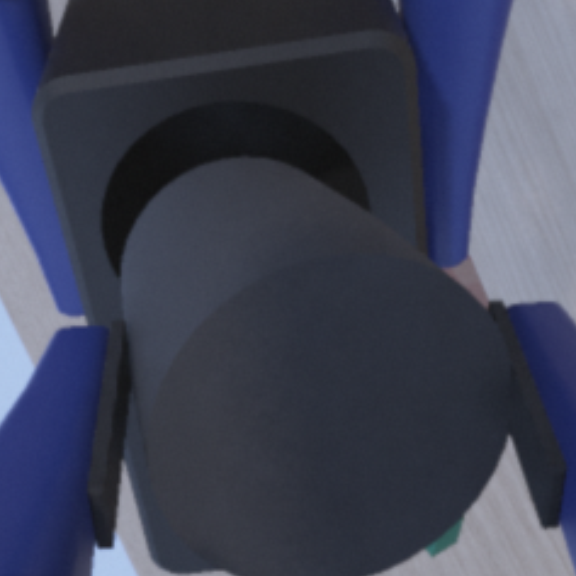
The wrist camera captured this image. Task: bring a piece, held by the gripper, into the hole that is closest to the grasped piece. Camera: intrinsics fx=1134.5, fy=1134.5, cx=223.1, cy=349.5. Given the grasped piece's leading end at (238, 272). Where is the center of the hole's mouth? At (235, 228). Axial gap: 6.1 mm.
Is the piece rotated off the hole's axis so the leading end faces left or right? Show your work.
Leading end at (238, 272)
30 mm back along its center line: (316, 400)
If it were straight, that would be at (242, 449)
The difference has a component of 74.1 px right
At about 11.46 px/mm, that's 74.1 / 11.46 = 6.5 mm
Its back end leans asin(6.5 / 30) = 13° that way, so its leading end points left
So: left
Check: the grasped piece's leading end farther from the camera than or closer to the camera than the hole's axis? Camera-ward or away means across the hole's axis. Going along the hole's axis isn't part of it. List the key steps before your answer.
Leading end at (238, 272), hole at (235, 228)
Gap along the axis ≈ 6.1 mm
Pushed straight in, it lands at (238, 244)
Its miss has a component of 16.8 px farther from the camera
Scale that way ≈ 7.7 px/mm
Offset = 16.8 / 7.7 = 2.2 mm
So: farther
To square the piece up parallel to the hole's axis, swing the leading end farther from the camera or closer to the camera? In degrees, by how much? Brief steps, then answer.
Leading end at (238, 272)
30 mm back along its center line: (316, 400)
If it were straight, that would be at (242, 449)
The difference has a component of 40.8 px closer to the camera
At about 8.92 px/mm, that's 40.8 / 8.92 = 4.6 mm
Its back end leans asin(4.6 / 30) = 9° that way, so its leading end points farther from the camera
So: closer, 9 deg
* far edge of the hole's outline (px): (238, 339)
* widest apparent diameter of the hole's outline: 269 px
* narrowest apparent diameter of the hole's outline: 237 px
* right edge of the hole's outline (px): (370, 225)
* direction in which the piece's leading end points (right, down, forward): [-0.21, -0.43, 0.88]
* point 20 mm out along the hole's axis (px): (237, 327)
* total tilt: 15 deg
